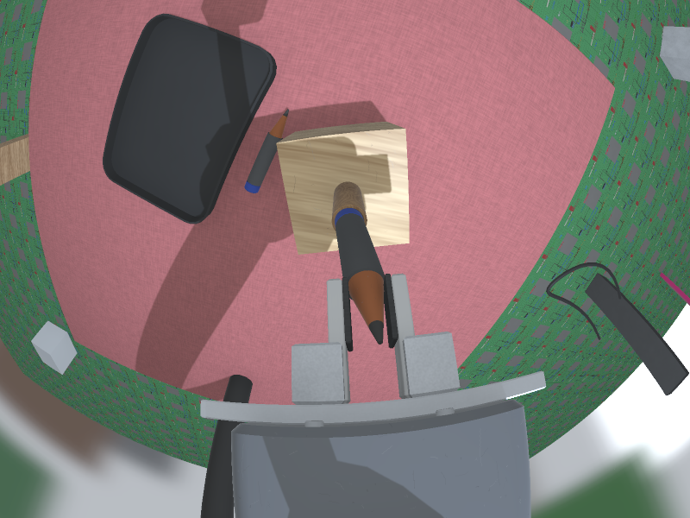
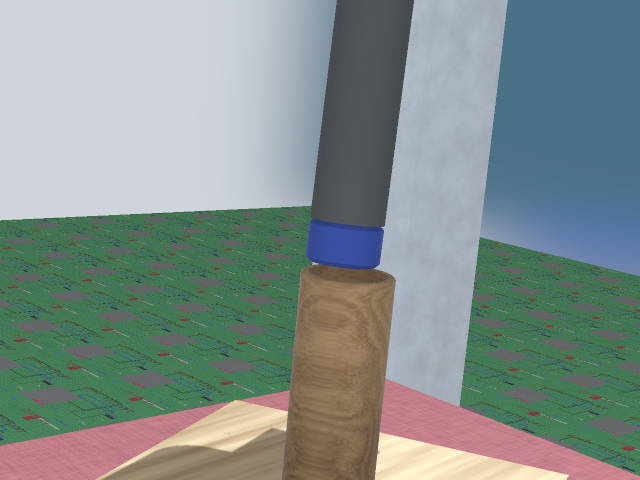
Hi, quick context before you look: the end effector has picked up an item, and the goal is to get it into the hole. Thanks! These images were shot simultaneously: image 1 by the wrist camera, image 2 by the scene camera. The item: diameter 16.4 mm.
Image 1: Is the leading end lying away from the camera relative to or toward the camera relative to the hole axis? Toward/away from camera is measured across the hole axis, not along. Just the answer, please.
Toward

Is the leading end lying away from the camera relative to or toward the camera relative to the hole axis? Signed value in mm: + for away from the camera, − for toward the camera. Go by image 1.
-1.6

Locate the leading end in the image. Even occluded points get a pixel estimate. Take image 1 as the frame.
[348, 220]

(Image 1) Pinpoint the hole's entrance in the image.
[349, 221]

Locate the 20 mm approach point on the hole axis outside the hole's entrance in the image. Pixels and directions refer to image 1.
[350, 236]

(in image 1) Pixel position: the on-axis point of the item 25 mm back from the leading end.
[353, 239]

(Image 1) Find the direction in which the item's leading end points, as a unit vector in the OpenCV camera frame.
[-0.09, -0.50, 0.86]

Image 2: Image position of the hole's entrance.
[348, 273]

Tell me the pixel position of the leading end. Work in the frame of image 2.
[342, 263]

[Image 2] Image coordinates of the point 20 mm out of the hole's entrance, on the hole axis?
[357, 183]

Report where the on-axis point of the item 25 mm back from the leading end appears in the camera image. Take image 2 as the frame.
[356, 149]

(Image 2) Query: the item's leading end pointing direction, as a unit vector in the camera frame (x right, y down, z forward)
[-0.12, 0.99, 0.10]

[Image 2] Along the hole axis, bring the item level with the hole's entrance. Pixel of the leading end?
[341, 272]

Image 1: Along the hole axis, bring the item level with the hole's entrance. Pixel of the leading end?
[348, 219]
